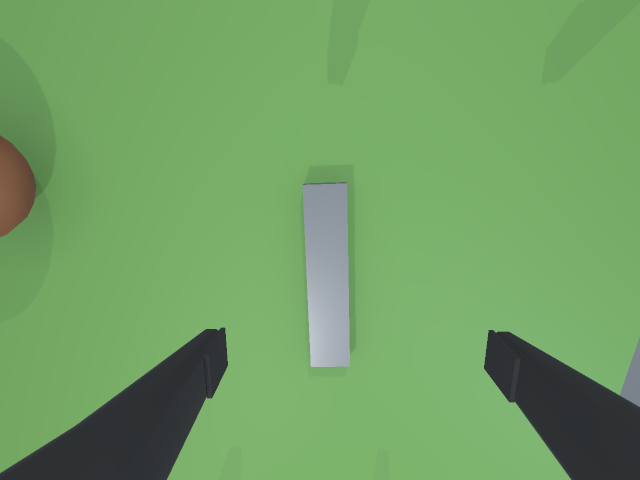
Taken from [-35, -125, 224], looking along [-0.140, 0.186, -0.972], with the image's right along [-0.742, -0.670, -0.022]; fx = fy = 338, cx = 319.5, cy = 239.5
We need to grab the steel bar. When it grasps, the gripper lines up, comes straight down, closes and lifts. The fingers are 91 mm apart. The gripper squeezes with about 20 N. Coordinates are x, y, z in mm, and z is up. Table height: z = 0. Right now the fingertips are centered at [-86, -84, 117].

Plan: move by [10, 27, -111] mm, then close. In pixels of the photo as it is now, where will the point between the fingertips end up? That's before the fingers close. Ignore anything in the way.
[304, 276]

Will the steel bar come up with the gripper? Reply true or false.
true
